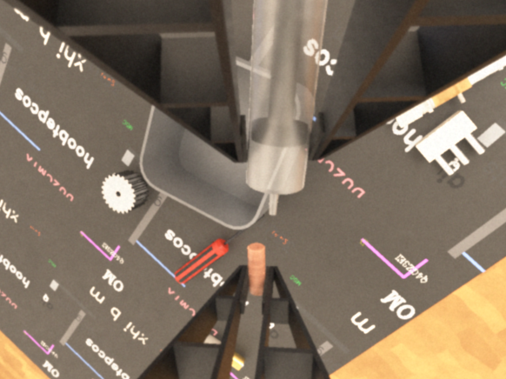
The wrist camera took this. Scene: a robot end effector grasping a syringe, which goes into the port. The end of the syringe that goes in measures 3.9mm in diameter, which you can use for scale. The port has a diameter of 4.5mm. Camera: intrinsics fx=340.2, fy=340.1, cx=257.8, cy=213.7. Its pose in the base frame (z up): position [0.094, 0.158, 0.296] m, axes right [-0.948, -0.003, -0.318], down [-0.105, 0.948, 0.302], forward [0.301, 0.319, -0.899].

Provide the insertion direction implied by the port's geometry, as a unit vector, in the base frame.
[0.00, 1.00, -0.09]

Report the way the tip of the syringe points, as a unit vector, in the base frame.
[0.10, 0.99, -0.13]

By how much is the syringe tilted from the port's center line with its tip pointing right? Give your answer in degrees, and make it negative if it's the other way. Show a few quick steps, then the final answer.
Tip at (272, 213)
50 mm back along its center line: (282, 91)
If it were straight, that would be at (271, 89)
The difference has a component of 11.2 px right
At about 2.74 px/mm, that's 11.2 / 2.74 = 4.1 mm
Its tail end leans asin(4.1 / 50) = 5° that way, so its tip points left
Final answer: -5

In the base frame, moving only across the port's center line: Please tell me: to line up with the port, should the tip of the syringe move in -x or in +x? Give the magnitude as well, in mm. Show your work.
Move right ≈ -7.5 mm, along [-0.95, -0.03, -0.31]
Move away from the camera ≈ -0.5 mm, along [0.31, -0.09, -0.95]
x: -7.5 × -0.95 + -0.5 × 0.31 = 7.0 mm
Final answer: +x, 7.0 mm

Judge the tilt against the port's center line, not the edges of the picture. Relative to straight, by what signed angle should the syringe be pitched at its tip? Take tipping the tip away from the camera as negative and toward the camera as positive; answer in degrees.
+4°

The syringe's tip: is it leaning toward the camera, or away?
away

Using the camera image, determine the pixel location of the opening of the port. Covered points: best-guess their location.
(256, 246)

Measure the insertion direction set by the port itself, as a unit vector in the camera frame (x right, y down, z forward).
[0.03, 0.92, 0.40]

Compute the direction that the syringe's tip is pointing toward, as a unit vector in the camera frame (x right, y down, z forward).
[-0.06, 0.88, 0.47]

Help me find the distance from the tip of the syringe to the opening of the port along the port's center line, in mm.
15.8 mm

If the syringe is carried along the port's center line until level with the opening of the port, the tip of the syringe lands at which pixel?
(272, 245)

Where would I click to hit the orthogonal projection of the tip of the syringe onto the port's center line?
(255, 214)

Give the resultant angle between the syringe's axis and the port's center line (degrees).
6°
